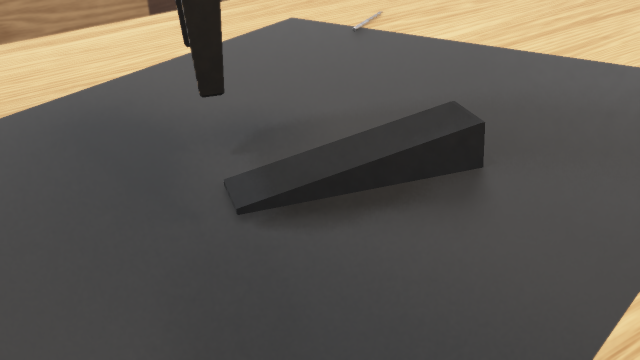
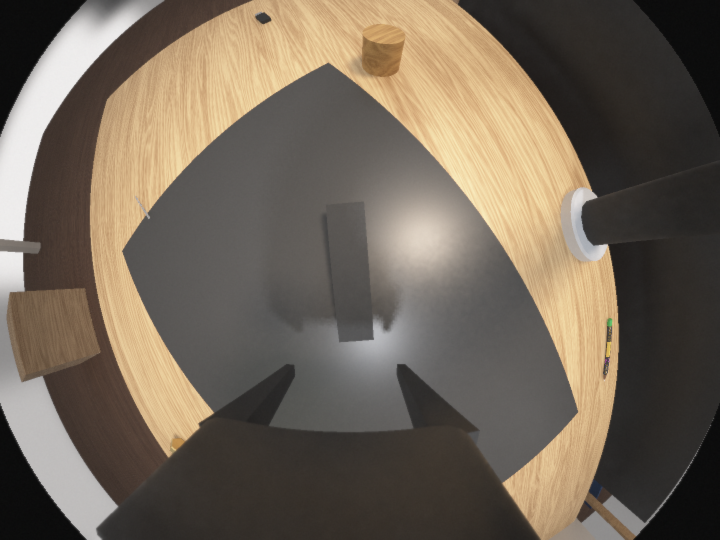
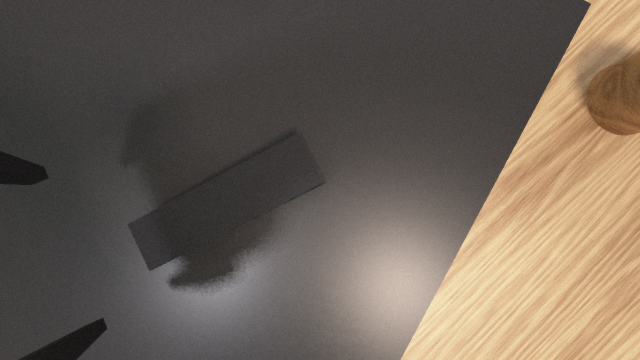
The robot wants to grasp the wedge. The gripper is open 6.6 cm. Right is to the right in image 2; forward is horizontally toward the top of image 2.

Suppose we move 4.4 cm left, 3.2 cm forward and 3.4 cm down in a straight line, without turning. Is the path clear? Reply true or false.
true
